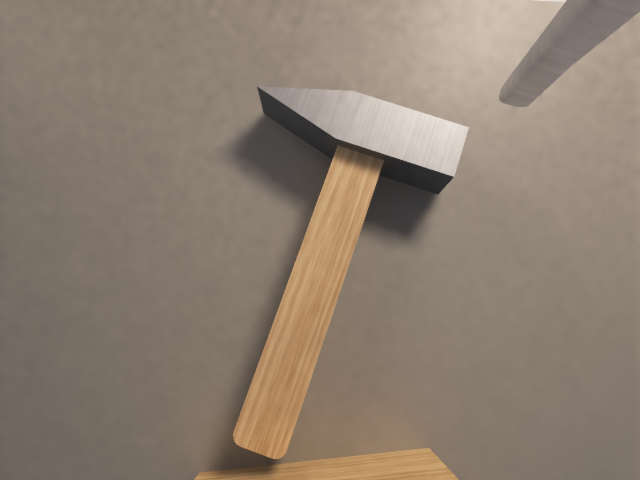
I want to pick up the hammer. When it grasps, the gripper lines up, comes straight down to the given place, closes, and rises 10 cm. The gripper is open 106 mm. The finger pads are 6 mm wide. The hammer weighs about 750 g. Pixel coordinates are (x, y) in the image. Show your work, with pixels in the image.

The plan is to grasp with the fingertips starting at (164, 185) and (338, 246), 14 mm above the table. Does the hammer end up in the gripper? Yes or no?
Way in: a finger hits the hammer at (347, 247).
Answer: No
